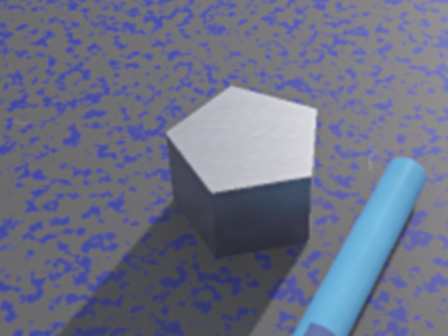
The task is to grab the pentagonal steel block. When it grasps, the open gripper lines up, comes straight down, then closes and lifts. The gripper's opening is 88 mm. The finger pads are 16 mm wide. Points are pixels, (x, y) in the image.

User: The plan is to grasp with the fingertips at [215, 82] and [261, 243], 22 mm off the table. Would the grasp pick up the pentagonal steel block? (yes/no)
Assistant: yes
